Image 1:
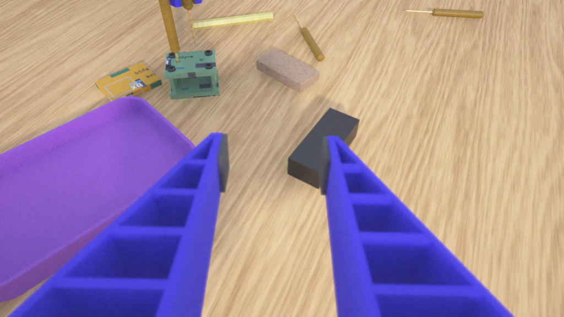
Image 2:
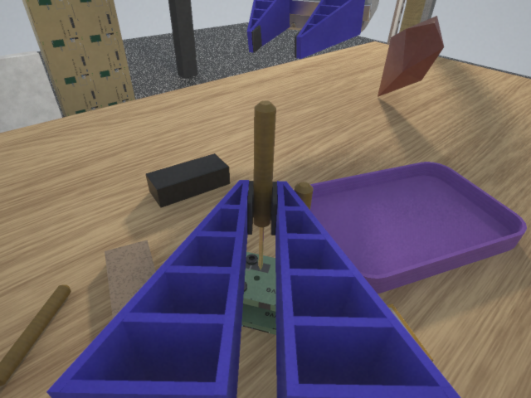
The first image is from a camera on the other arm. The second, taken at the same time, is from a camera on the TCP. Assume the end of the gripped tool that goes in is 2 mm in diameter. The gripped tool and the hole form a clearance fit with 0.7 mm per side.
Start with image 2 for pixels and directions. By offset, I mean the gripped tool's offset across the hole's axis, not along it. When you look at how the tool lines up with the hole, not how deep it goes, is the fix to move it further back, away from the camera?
Yes

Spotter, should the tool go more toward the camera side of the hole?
No

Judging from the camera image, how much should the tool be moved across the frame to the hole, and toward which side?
1.7 mm toward the left

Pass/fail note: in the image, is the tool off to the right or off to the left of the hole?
Off to the right
